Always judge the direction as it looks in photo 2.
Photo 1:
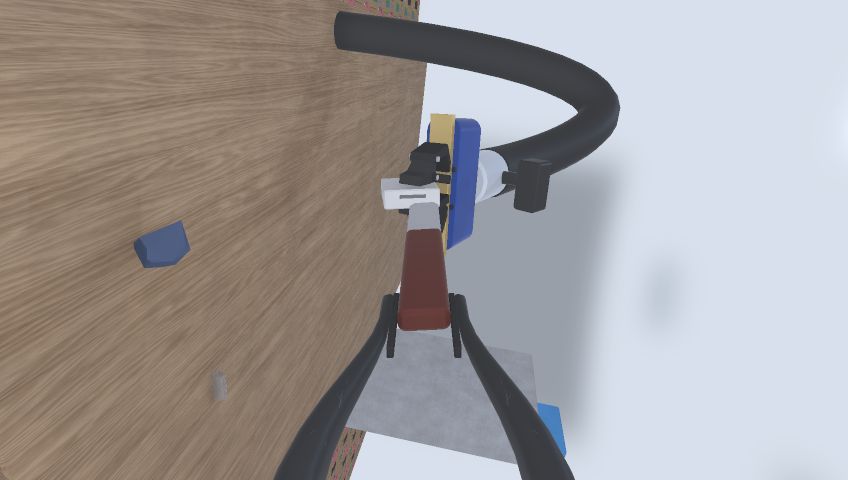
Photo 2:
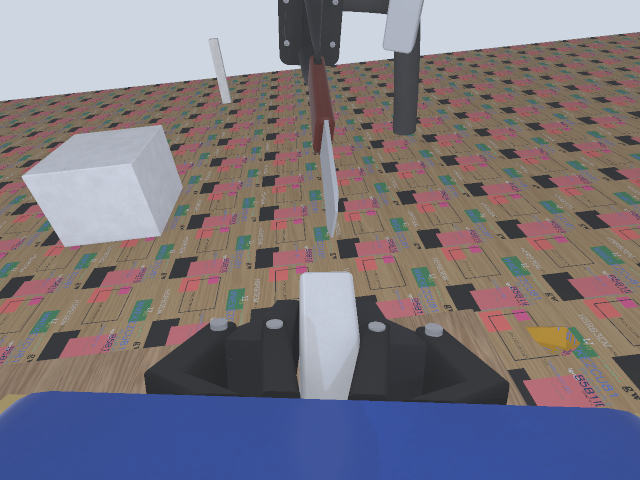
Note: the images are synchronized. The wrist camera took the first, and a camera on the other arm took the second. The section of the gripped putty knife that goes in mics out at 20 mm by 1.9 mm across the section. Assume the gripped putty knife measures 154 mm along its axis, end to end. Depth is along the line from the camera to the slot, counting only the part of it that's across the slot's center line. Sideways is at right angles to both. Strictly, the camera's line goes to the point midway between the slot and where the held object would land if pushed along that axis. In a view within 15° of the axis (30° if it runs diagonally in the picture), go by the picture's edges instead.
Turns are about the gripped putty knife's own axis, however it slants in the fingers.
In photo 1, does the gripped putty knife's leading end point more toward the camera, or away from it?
away
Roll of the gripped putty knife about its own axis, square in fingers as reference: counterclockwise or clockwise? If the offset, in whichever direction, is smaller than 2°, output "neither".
clockwise
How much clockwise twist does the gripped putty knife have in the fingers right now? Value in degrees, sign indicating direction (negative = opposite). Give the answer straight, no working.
3
